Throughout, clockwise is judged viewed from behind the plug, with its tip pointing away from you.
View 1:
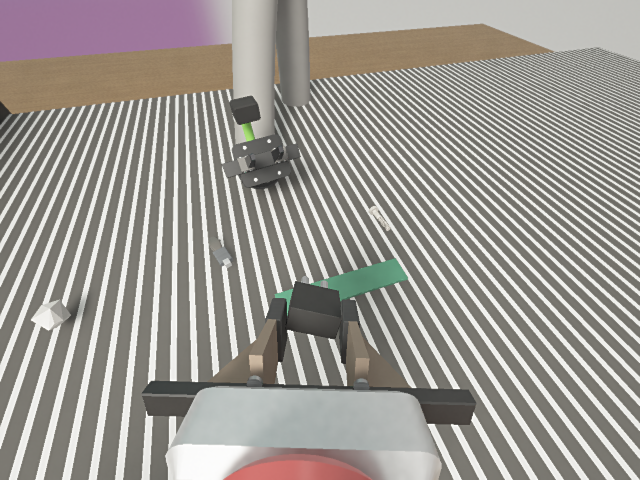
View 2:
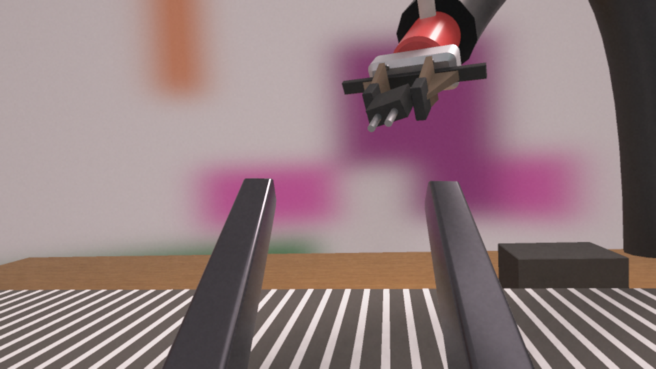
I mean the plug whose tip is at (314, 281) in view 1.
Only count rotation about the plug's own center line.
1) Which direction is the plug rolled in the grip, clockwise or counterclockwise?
Clockwise
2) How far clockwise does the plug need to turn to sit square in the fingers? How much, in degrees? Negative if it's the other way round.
-13
